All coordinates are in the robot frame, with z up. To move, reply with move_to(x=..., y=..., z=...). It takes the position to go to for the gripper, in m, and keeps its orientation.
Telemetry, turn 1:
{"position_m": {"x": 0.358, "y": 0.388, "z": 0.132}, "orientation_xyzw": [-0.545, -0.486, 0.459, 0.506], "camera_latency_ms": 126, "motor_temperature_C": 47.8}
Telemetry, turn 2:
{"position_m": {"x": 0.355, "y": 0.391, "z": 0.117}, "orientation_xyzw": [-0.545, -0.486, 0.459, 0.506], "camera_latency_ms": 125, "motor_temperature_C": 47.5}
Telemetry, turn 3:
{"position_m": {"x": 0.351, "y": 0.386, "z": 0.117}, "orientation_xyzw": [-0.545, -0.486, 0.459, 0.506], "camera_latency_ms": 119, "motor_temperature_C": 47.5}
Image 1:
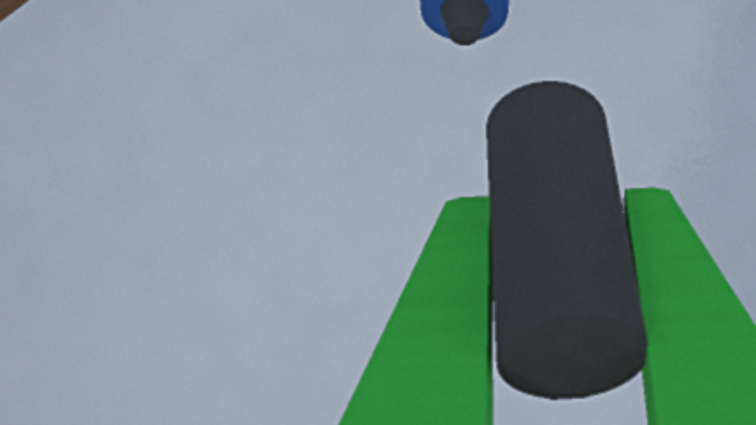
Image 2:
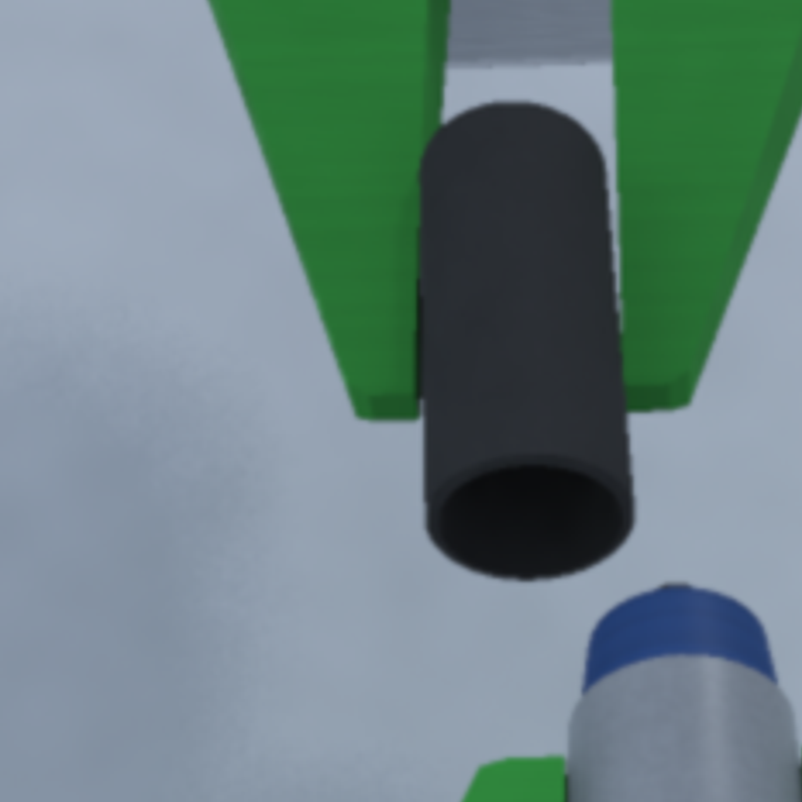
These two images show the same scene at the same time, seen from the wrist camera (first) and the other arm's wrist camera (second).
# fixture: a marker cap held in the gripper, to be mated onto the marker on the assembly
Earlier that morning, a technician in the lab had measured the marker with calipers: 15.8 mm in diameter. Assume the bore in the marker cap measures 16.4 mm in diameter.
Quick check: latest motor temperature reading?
47.5 C
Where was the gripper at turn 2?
{"x": 0.355, "y": 0.391, "z": 0.117}
